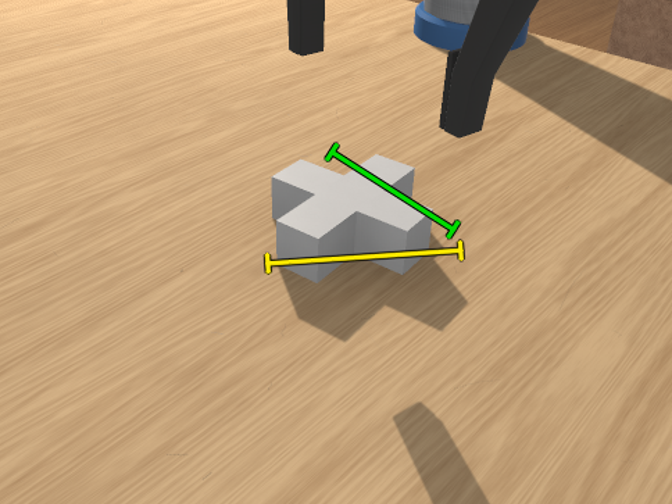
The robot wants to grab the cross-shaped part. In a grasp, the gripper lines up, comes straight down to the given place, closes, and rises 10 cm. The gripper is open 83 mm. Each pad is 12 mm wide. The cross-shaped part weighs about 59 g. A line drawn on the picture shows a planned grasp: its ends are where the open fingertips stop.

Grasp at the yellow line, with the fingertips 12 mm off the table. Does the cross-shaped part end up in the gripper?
No
